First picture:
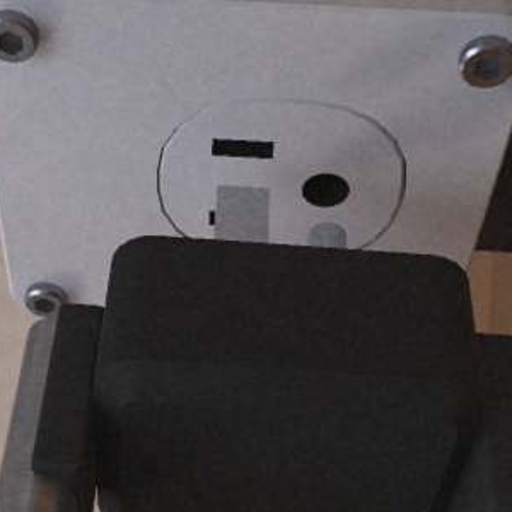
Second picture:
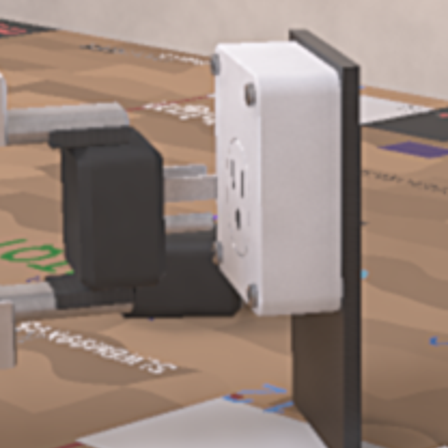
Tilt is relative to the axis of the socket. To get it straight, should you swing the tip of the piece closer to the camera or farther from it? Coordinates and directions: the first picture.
closer
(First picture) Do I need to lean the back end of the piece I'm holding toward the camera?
No.
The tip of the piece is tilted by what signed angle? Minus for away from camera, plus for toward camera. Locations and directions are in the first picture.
-3°
